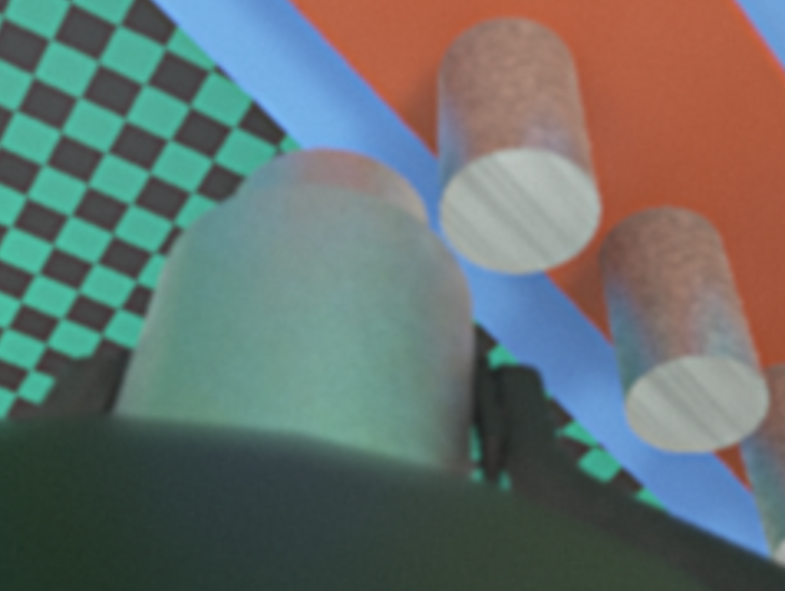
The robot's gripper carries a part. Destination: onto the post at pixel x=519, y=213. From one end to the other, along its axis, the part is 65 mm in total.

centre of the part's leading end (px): (329, 227)
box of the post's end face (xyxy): [439, 149, 599, 273]
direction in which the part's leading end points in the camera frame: [0.05, -0.53, 0.85]
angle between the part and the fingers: 21°
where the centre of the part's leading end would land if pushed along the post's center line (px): (333, 201)
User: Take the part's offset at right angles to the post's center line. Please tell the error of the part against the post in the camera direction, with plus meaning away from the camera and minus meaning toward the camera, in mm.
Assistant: -2 mm
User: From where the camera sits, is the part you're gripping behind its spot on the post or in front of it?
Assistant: In front
